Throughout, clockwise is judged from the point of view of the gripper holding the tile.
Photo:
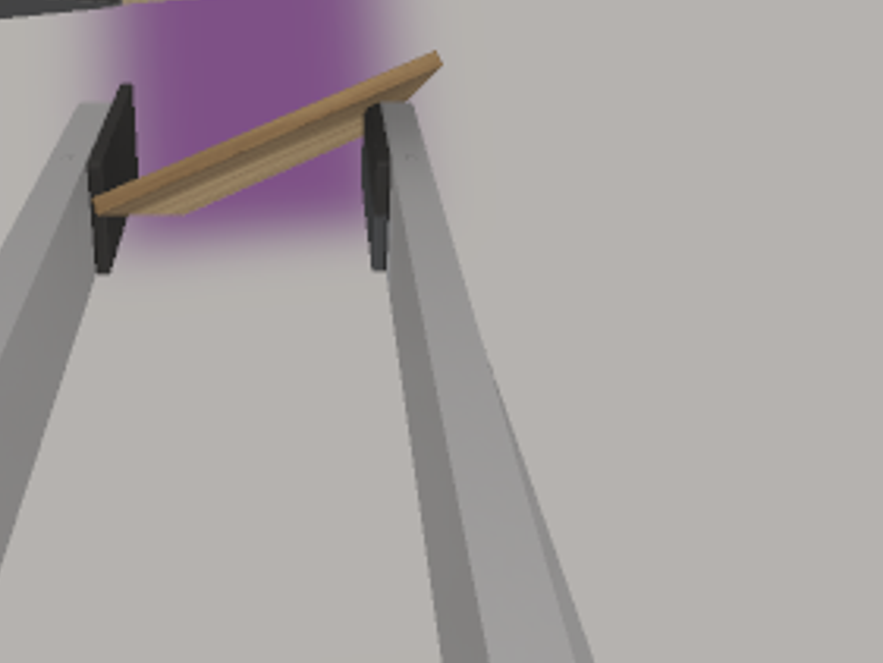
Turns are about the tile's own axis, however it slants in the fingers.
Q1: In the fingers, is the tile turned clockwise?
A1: no
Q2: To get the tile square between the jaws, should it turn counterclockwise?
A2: no
